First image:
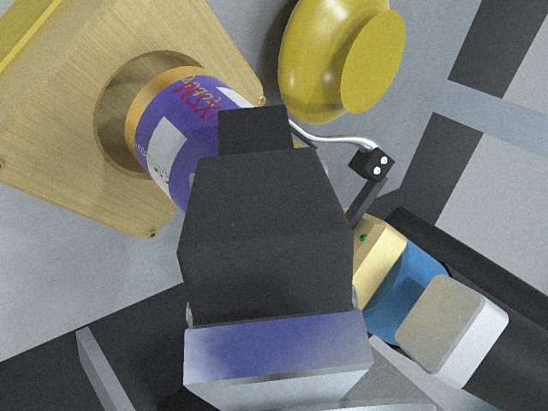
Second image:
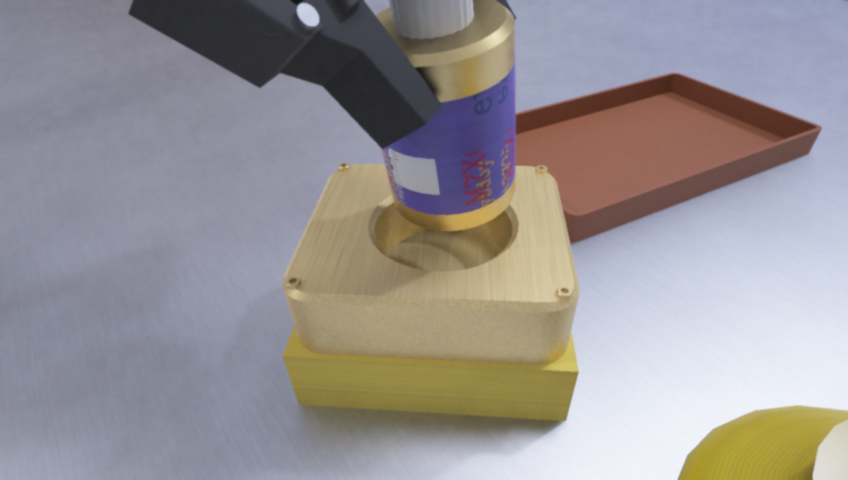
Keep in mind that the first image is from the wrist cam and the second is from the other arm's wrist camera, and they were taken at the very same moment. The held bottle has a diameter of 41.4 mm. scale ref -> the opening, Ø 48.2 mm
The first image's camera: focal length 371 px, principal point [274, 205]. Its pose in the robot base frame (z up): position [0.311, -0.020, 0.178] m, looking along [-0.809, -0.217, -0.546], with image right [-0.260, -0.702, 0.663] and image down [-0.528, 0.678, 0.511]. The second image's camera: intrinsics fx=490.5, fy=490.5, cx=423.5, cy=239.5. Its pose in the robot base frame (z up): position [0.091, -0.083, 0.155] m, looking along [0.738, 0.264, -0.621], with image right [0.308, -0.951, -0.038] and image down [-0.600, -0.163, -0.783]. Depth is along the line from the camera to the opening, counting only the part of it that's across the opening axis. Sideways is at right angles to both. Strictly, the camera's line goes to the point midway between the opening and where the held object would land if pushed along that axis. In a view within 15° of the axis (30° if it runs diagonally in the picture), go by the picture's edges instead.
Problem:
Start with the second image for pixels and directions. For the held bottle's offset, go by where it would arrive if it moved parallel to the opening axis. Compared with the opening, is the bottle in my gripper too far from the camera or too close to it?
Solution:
It's too far from the camera.
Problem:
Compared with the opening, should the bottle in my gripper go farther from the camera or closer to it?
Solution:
It should go closer to the camera.
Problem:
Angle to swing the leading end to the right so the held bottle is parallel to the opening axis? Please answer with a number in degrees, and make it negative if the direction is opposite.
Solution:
-5
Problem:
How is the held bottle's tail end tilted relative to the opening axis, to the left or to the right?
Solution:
Left
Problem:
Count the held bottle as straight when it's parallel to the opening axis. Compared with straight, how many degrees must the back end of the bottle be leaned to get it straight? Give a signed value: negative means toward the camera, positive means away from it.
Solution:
+7°
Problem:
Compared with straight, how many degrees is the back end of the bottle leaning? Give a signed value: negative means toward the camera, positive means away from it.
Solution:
-7°
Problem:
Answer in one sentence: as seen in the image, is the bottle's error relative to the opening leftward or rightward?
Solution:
Its error is rightward.
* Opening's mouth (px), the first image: [162, 120]
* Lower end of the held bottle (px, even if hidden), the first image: [176, 117]
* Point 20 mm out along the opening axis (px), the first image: [190, 142]
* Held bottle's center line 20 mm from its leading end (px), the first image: [207, 148]
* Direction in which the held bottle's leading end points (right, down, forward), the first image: [-0.65, -0.62, 0.44]
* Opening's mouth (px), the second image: [442, 221]
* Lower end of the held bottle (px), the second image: [453, 192]
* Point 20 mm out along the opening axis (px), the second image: [442, 171]
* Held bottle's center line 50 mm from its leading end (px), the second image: [436, 50]
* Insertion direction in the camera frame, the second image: [0.04, 0.78, 0.62]
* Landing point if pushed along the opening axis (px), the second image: [453, 215]
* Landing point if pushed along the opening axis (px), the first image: [162, 108]
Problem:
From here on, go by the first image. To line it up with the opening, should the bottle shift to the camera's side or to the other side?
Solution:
the other side
